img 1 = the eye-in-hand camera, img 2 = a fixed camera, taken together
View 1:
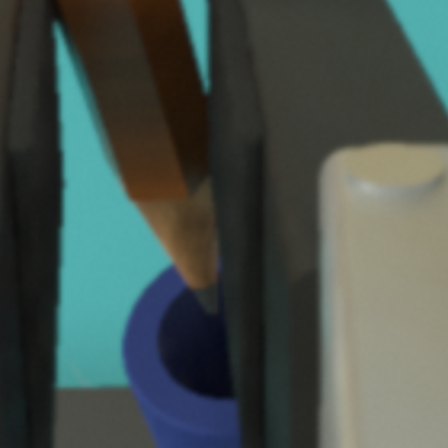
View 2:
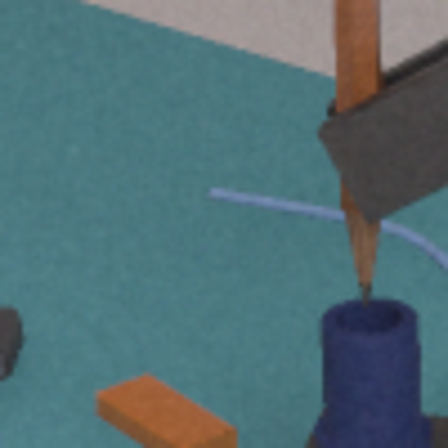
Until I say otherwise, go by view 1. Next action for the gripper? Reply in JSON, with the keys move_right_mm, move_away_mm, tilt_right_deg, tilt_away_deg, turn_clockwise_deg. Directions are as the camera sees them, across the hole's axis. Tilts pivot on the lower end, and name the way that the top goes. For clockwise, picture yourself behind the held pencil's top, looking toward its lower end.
{"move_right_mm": 0.9, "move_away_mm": -0.7, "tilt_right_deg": -1, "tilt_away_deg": 0, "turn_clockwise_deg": 0}

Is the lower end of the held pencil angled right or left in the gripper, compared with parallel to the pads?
right

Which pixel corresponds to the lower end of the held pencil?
(212, 309)

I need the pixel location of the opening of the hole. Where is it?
(232, 332)

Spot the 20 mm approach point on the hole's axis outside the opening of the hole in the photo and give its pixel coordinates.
(184, 191)

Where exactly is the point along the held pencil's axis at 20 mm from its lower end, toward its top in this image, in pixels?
(166, 163)

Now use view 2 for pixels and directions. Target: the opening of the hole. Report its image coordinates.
(369, 318)

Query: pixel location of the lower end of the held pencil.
(366, 306)

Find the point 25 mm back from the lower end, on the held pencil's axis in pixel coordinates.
(362, 184)

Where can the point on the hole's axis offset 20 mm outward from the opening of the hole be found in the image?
(366, 222)

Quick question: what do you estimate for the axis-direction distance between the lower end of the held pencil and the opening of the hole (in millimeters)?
3.1

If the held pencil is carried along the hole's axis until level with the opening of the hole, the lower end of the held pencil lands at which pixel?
(366, 320)

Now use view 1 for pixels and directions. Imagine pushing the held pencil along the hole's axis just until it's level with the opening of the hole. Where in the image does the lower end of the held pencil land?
(219, 329)
